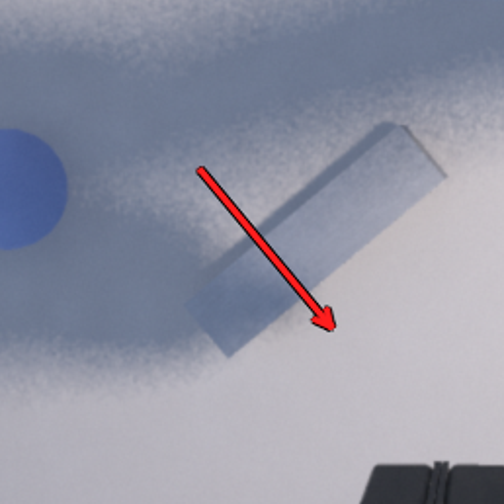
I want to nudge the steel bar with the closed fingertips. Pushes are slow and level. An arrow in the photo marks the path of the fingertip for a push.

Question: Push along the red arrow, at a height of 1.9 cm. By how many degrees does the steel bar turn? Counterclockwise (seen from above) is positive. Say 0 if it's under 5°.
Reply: 51
